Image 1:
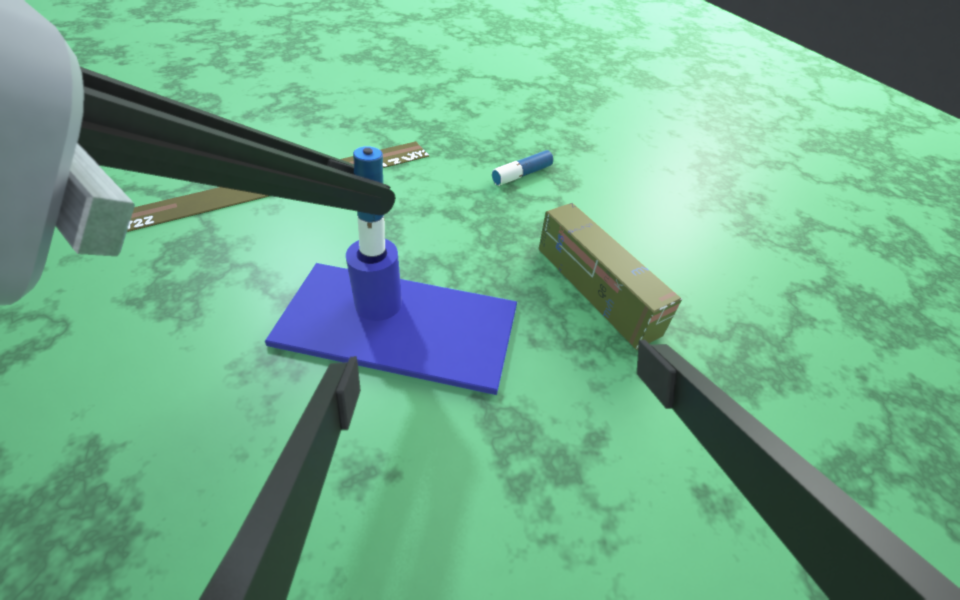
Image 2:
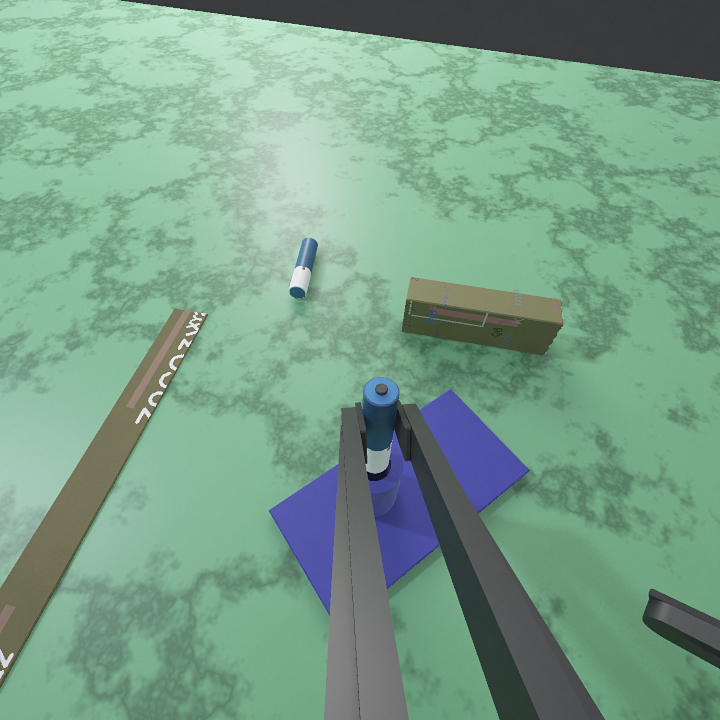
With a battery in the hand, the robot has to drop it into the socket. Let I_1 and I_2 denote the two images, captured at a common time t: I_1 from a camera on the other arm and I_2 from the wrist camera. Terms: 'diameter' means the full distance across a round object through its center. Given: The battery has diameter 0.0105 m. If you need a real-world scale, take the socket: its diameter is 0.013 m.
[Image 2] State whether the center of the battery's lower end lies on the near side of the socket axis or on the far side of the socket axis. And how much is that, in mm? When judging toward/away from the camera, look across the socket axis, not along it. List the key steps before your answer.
Image 2: bottom at [374, 460], socket at [373, 464]
Image 1: bottom at [372, 248], socket at [371, 253]
Let g be the gap along the axis, d the offset away from image 2's camera, and s the offset to the right in image 2
s ≈ 0.2 mm
In image 2 it looks 1.4 mm out along the axis: 0.37 g + 0.93 d = 1.4
In image 1 it looks 2.0 mm out along the axis: 0.75 g + 0.25 d - 0.61 s = 2.0
Solving: g = 2.7 mm, d = 0.4 mm
So: far side, 0.4 mm
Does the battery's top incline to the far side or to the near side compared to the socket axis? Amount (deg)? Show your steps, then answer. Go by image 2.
Bottom at [374, 460]
30 mm back along its center line: [378, 416]
If it were straight, that would be at [378, 422]
The difference has a component of 6.3 px to the far side
At about 2.89 px/mm, that's 6.3 / 2.89 = 2.2 mm
Its top leans asin(2.2 / 30) = 4° that way, so its bottom points to the near side
So: far side, 4 degrees
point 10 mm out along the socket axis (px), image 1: [369, 235]
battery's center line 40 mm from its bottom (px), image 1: [368, 162]
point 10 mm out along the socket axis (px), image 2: [374, 453]
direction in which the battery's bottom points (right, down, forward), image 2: [-0.02, 0.63, 0.77]
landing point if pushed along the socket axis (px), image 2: [374, 463]
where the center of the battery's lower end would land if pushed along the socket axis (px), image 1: [372, 253]
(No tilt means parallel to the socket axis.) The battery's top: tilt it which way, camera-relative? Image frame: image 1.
Toward the camera.
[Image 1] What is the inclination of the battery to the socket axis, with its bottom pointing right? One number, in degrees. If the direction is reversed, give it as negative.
-4
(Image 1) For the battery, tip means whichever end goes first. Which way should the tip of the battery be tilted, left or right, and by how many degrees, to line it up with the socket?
Right, 4 degrees
